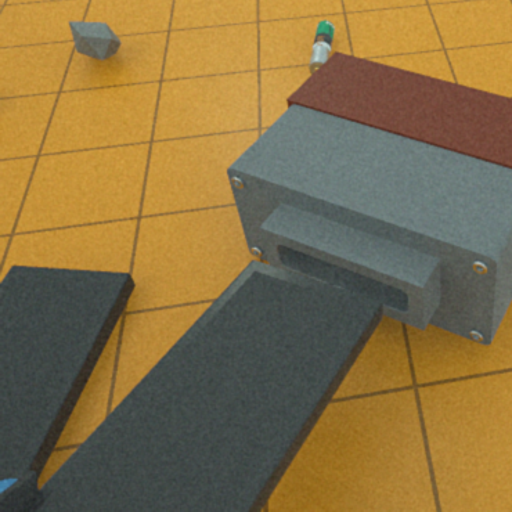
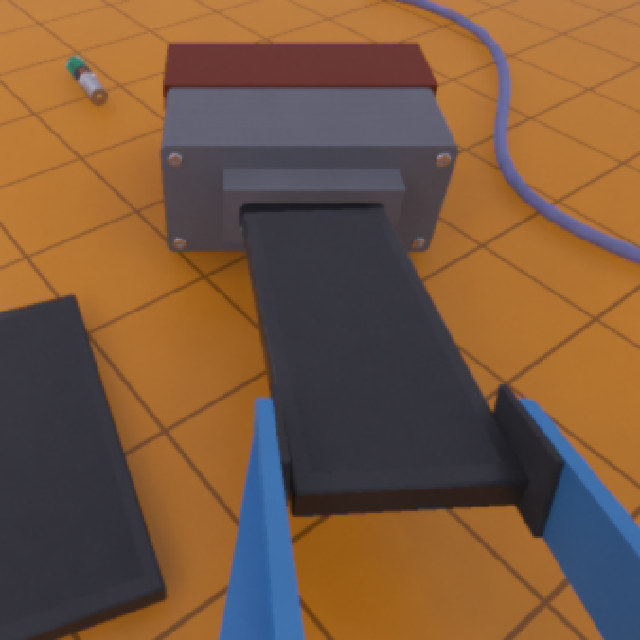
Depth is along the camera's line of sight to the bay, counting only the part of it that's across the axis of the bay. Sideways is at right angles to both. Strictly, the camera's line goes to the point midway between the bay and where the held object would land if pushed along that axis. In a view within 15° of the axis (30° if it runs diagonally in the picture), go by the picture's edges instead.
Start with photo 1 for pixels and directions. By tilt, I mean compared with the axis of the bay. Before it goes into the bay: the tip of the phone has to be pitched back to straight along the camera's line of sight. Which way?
Toward the lens
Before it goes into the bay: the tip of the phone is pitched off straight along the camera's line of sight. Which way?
Away from the lens
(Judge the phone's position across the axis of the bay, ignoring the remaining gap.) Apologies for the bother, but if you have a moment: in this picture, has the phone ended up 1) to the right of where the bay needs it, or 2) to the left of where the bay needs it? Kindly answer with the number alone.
2
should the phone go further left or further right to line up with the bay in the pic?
further right
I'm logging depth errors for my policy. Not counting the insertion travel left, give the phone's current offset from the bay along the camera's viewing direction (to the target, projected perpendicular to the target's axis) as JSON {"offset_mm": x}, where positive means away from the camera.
{"offset_mm": -6.3}
